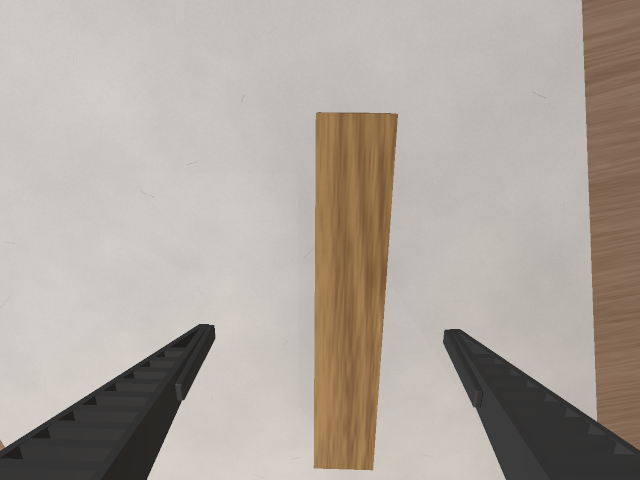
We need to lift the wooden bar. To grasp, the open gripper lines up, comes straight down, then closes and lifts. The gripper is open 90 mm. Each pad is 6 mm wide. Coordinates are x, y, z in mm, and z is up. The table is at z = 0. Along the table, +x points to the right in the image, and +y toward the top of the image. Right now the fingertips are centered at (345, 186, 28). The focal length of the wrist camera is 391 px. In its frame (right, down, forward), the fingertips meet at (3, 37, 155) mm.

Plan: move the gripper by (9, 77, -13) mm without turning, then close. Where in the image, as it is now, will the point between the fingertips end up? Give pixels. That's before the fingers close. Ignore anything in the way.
(354, 130)

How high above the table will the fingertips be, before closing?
15 mm

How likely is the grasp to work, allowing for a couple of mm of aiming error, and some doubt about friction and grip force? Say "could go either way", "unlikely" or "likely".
likely

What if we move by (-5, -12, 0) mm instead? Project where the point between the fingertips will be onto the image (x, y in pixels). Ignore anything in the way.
(315, 359)

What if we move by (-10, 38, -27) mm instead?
(306, 221)

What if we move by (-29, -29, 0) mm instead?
(258, 391)

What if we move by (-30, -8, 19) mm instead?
(244, 381)

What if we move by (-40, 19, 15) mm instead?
(213, 306)

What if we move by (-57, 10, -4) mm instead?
(186, 304)
